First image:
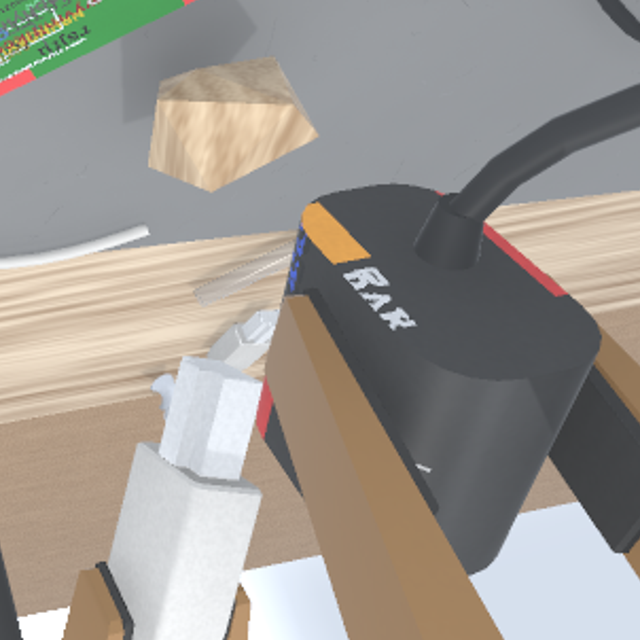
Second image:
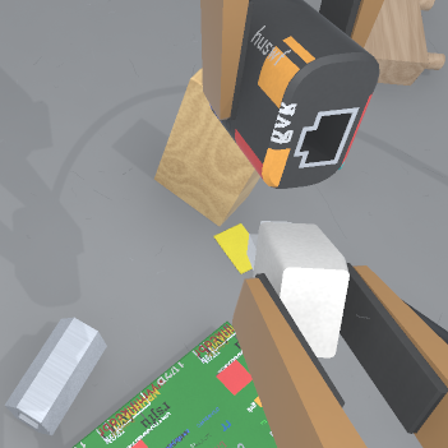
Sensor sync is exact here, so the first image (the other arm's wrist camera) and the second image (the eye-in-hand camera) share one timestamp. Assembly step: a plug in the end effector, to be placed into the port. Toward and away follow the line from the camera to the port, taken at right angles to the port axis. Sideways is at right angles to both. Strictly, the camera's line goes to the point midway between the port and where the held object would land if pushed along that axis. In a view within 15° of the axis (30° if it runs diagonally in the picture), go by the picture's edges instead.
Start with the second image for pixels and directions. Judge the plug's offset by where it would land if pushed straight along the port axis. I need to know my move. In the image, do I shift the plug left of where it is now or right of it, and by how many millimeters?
Right of it, 22.3 mm
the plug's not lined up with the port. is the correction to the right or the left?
to the right
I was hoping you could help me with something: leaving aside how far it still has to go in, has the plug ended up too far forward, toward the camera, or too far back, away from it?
back
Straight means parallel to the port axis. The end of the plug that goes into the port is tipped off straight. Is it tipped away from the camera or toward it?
away
